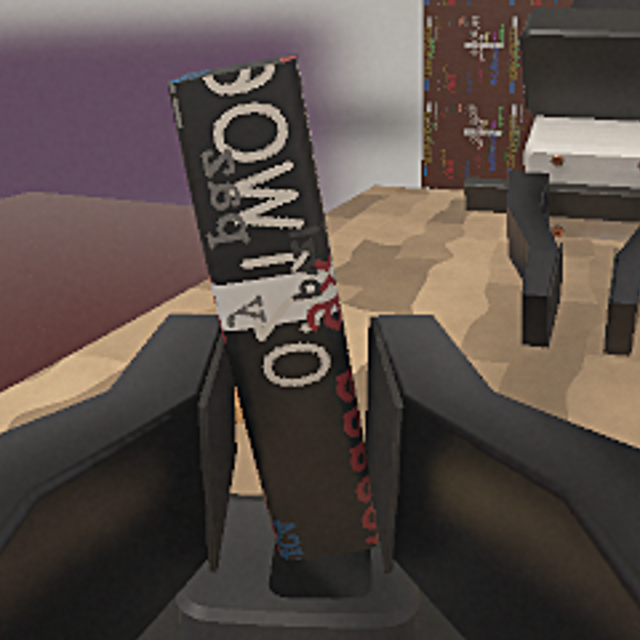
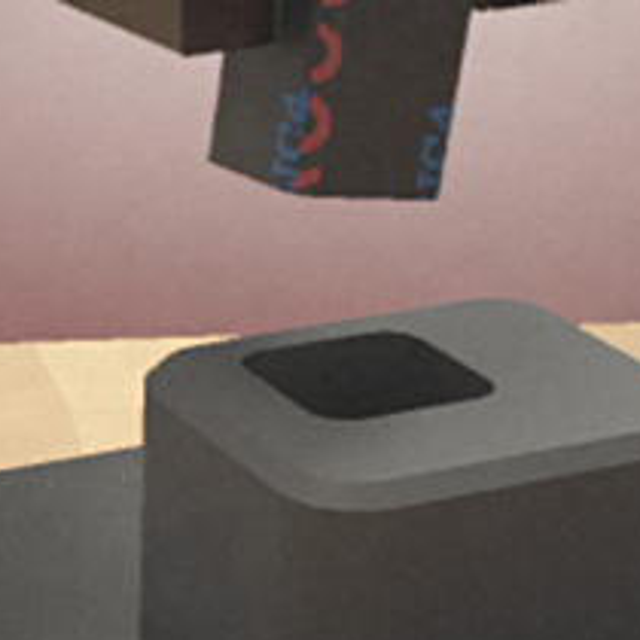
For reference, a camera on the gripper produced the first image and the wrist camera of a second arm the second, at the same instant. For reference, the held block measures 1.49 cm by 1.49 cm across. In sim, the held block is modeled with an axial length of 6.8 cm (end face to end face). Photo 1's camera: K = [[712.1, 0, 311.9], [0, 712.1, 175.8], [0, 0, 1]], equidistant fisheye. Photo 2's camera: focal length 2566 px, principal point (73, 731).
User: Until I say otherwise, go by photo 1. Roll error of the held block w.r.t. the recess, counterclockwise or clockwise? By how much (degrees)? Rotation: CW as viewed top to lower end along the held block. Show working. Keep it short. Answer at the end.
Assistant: Across its lower end, its midline runs from (279, 530) to (377, 515)
Matched to the recess, that would run from (280, 528) to (377, 517)
So it's rolled about 3° counterclockwise
Final answer: counterclockwise, 3°
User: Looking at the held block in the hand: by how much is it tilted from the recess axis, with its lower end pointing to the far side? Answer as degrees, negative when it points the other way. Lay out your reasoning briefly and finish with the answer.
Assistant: If it were straight, the held block would be seen about 53° from end-on
It's seen about 50° from end-on
Its top leans 53 - 50 = 3° to the near side, so its lower end points to the far side
Final answer: +3
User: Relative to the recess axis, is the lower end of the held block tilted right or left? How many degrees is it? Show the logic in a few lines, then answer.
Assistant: Lower end at (328, 523)
50 mm back along its center line: (262, 211)
If it were straight, that would be at (329, 200)
The difference has a component of 65.7 px left
At about 7.94 px/mm, that's 65.7 / 7.94 = 8.3 mm
Its top leans asin(8.3 / 50) = 10° that way, so its lower end points right
Final answer: right, 10°
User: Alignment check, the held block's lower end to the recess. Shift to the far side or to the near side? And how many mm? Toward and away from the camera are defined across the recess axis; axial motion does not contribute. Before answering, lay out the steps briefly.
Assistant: Photo 1: lower end at (328, 523), recess at (321, 566)
Photo 2: lower end at (322, 179), recess at (366, 374)
Let g be the gap along the axis, d the offset away from photo 1's camera, and s the offset to the right in photo 1
s ≈ 1.1 mm
In photo 1 it looks 6.7 mm out along the axis: 0.76 g + 0.65 d = 6.7
In photo 2 it looks 15.3 mm out along the axis: 0.93 g - 0.3 d - 0.2 s = 15.3
Solving: g = 14.5 mm, d = -6.7 mm
Final answer: far side, 6.7 mm
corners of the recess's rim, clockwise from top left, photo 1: (275, 535), (370, 537), (372, 599), (266, 597)
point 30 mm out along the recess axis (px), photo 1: (321, 416)
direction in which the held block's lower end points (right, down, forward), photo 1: [0.17, 0.96, 0.21]
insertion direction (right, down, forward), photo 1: [0.01, 0.99, 0.16]
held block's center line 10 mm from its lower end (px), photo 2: (342, 53)
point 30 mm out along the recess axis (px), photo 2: (389, 0)
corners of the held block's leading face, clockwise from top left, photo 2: (195, 158), (346, 163), (451, 202), (295, 197)
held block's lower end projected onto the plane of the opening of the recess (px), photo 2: (313, 350)
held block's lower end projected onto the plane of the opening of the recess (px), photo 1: (327, 591)
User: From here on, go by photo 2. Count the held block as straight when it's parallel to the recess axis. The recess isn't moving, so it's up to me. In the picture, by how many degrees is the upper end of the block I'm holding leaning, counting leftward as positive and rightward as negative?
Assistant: -6°
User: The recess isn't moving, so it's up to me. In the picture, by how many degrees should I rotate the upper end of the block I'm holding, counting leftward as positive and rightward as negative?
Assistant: 6°
